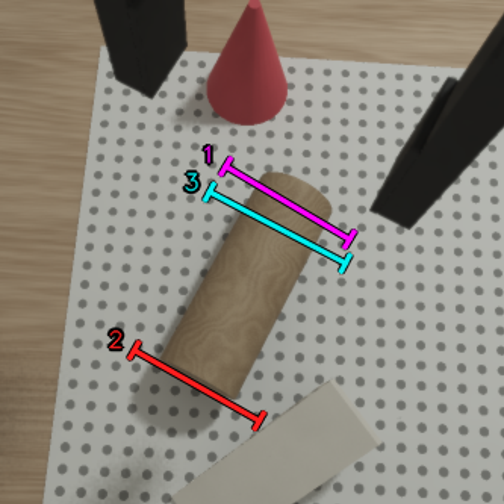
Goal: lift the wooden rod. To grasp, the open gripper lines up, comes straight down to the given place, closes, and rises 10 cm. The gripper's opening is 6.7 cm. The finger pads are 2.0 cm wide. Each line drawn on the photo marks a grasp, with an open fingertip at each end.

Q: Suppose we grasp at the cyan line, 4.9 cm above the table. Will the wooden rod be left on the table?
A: Yes.
